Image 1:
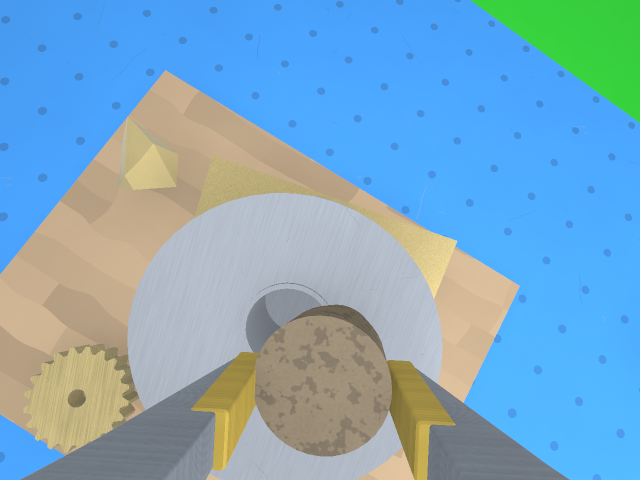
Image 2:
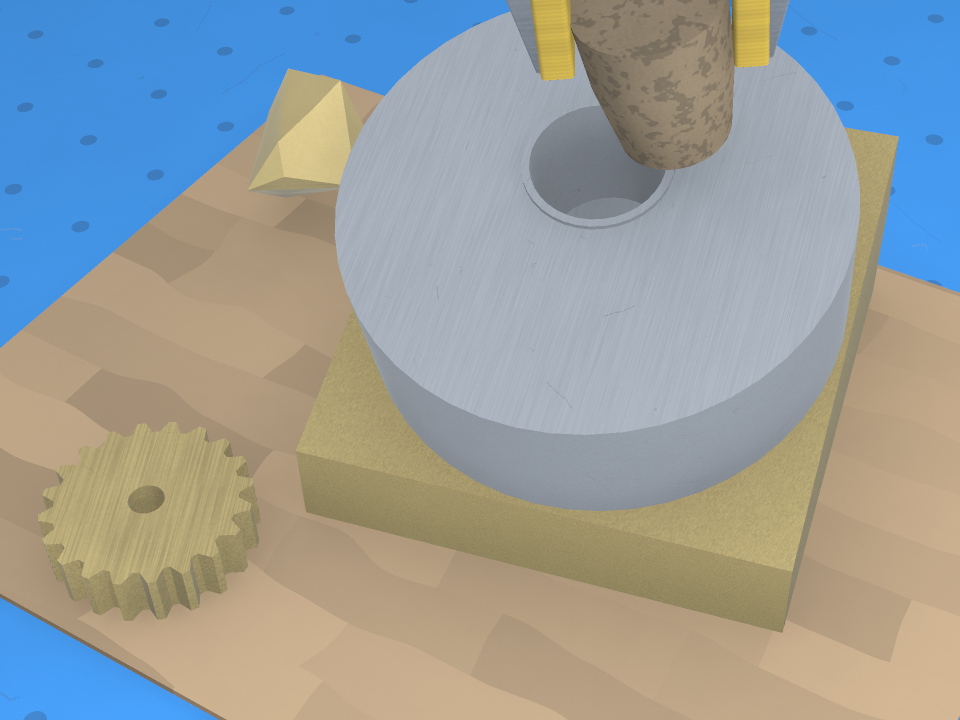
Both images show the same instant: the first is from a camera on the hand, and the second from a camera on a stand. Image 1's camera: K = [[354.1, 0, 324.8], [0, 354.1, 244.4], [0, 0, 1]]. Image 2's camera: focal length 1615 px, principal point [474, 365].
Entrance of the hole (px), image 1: [288, 330]
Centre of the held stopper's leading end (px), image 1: [337, 341]
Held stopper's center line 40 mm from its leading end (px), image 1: [320, 385]
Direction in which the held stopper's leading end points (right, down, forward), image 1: [0.13, 0.00, 0.99]
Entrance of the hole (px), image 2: [597, 161]
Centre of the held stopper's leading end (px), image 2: [675, 127]
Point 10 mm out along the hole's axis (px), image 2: [594, 136]
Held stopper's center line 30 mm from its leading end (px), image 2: [654, 33]
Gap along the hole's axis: 10.4 mm
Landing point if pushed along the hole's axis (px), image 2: [676, 153]
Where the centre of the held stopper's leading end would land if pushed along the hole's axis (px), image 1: [336, 330]
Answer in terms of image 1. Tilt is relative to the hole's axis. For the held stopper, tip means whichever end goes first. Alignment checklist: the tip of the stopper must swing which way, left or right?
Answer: left
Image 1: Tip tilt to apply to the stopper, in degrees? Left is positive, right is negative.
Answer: +8°
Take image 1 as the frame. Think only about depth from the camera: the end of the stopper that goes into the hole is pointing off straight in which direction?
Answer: Away from the camera
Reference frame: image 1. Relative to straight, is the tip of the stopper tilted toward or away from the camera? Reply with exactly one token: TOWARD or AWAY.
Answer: AWAY
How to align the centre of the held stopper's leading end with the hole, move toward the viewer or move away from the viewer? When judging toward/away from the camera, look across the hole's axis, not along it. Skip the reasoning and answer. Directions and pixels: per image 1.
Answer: Away
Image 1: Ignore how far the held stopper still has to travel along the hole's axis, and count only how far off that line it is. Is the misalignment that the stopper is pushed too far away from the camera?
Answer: No
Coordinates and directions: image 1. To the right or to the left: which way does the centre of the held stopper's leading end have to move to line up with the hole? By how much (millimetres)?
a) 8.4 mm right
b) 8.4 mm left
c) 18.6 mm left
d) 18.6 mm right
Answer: c
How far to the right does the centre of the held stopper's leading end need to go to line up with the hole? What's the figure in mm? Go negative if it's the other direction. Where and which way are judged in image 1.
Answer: -18.6
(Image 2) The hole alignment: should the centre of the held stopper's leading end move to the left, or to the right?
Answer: Left
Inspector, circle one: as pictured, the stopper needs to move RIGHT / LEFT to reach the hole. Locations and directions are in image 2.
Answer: Left
